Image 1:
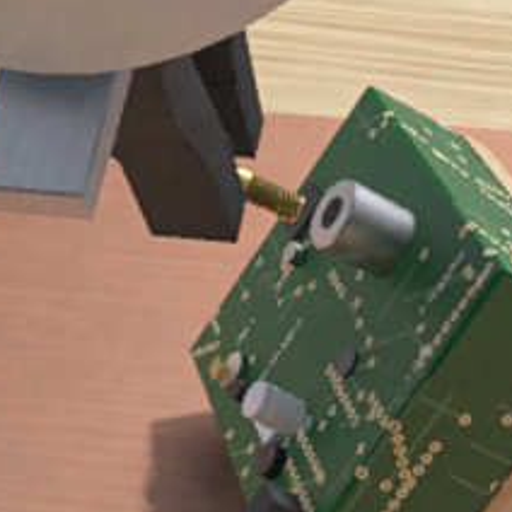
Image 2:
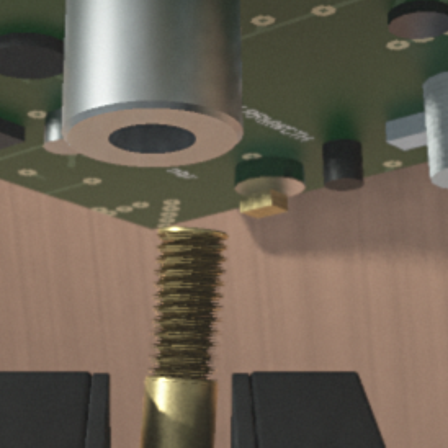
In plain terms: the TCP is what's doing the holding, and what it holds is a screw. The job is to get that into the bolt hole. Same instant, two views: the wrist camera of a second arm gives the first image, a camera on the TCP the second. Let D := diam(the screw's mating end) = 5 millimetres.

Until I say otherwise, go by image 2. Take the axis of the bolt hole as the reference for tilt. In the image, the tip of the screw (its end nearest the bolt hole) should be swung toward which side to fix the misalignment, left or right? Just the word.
left

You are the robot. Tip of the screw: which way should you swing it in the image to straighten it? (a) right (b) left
b

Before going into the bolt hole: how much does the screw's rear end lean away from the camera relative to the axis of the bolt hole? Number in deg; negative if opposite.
10

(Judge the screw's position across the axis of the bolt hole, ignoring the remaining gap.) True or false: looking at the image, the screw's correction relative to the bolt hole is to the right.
False

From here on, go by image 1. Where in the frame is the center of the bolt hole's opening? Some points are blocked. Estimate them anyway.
[331, 212]

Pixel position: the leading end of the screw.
[296, 210]

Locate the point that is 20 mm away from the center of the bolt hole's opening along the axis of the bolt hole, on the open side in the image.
[233, 160]

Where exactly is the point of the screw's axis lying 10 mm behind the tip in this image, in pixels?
[243, 184]

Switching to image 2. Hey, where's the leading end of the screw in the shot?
[193, 231]

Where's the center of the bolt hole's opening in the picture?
[152, 139]

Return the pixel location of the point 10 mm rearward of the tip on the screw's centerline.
[181, 384]

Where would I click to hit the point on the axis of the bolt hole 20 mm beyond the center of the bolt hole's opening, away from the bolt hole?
[150, 438]

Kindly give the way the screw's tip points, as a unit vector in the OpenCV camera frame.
[0.08, -0.96, 0.28]

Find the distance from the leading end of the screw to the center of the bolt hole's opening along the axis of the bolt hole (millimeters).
6.5 mm

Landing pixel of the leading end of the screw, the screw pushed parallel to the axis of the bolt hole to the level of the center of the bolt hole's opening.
[192, 139]

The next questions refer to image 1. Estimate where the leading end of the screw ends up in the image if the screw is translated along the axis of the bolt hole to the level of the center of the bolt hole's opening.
[328, 227]
